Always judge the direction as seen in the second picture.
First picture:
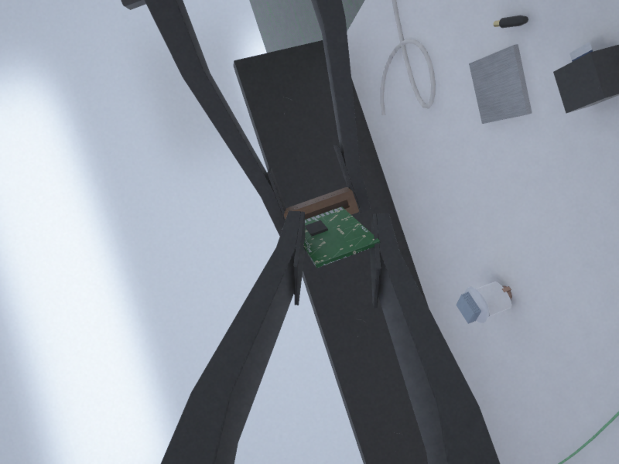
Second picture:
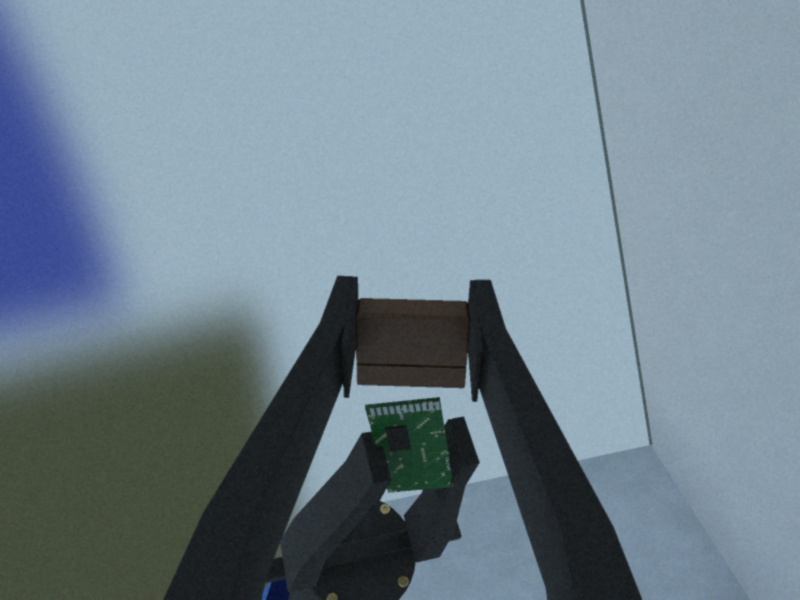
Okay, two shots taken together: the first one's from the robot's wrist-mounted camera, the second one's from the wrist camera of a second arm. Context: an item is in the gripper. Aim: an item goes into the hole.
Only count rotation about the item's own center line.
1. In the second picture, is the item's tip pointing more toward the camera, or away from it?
toward

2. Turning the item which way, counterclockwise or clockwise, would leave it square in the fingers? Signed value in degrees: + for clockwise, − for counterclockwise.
-17.4
